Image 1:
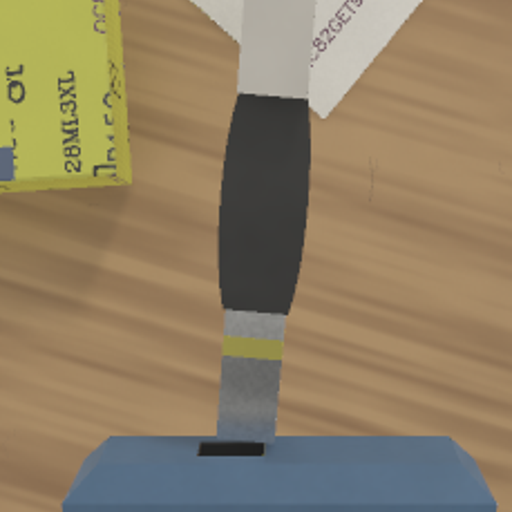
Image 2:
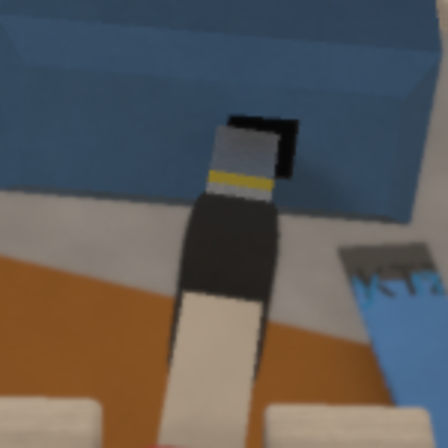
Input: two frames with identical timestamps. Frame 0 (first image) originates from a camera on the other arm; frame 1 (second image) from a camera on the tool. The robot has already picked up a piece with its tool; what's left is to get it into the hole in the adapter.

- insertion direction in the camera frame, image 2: [0.02, -0.64, 0.77]
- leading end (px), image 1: [246, 434]
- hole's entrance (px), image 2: [260, 147]
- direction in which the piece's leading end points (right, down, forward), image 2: [0.10, -0.61, 0.79]

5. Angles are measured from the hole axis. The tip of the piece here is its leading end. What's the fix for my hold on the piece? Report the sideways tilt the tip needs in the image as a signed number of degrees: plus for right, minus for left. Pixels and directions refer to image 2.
-4.7°

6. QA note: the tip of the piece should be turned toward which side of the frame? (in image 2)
Left
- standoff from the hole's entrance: 1.1 mm
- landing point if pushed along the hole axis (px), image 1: [246, 448]
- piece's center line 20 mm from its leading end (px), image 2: [221, 310]
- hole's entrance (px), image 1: [231, 448]
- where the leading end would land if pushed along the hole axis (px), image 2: [244, 146]
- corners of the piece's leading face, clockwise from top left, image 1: [219, 425], [275, 430], [274, 444], [216, 439]
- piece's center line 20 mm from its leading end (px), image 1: [267, 171]
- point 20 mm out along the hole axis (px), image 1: [229, 185]

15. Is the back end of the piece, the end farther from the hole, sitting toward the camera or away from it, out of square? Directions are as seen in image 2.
Toward the camera

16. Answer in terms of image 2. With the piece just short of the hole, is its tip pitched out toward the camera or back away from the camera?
Back away from the camera
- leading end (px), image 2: [244, 154]
